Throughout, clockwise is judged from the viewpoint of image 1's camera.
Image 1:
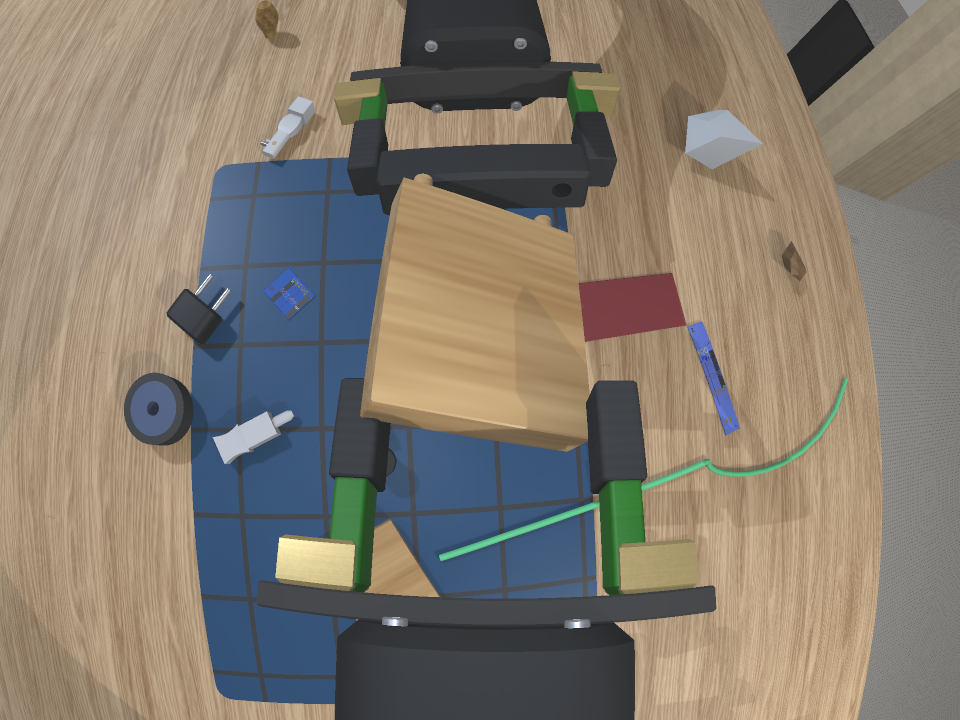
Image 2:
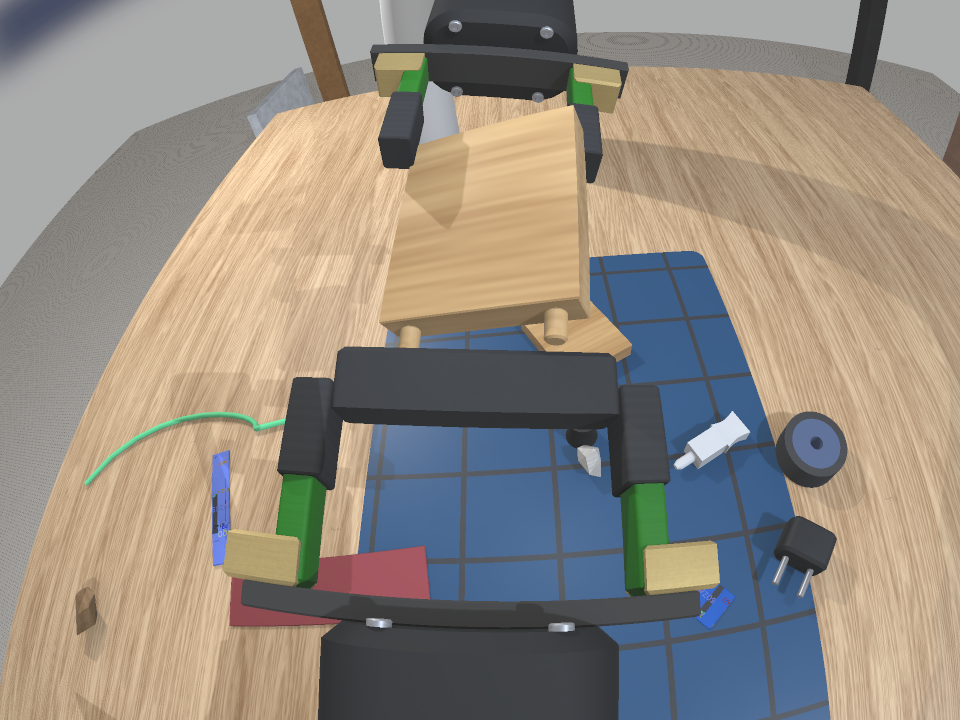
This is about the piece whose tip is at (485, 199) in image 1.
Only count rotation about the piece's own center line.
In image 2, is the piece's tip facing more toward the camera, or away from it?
Toward
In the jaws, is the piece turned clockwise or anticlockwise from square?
Clockwise
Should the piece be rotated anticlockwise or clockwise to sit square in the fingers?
Anticlockwise
